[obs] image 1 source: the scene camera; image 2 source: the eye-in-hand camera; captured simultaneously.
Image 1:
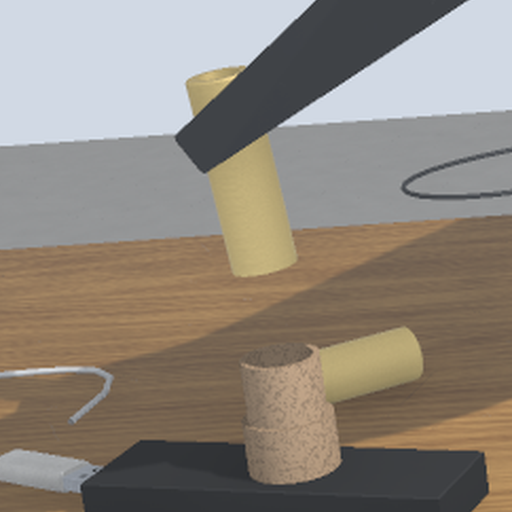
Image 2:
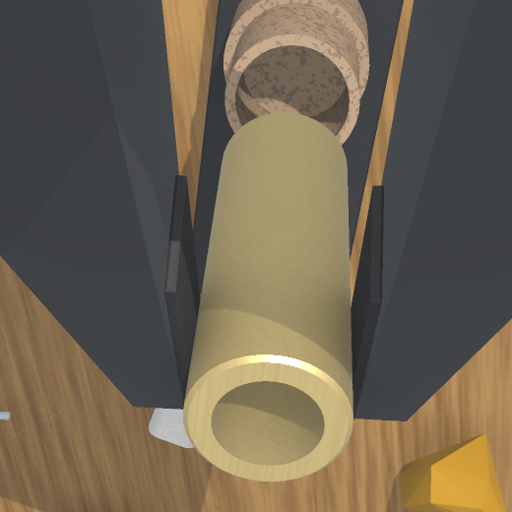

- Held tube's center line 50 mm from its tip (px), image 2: (271, 373)
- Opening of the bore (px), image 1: (279, 356)
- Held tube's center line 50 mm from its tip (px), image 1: (225, 105)

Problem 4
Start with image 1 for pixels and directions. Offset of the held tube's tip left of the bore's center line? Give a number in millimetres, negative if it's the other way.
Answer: 0.3
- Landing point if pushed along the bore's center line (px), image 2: (291, 103)
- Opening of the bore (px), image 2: (292, 102)
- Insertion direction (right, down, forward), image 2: [0.06, -0.57, 0.82]
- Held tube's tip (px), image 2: (284, 170)
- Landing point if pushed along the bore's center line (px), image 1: (278, 356)
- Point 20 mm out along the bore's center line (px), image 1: (270, 293)
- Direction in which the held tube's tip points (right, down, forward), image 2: [0.04, -0.64, 0.77]
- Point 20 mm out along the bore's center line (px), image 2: (287, 146)
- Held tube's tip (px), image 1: (265, 265)

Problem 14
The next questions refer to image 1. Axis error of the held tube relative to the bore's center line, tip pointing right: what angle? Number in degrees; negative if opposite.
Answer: 5

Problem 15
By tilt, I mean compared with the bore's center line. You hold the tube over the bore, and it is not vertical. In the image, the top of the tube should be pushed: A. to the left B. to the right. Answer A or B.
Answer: B

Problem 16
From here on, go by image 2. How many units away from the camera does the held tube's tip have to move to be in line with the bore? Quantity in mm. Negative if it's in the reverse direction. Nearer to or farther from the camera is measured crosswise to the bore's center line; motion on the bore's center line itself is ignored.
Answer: -0.3

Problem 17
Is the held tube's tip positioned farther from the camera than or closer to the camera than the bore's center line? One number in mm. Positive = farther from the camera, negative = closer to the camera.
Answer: 0.3

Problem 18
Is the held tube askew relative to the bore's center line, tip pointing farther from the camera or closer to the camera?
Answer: Closer
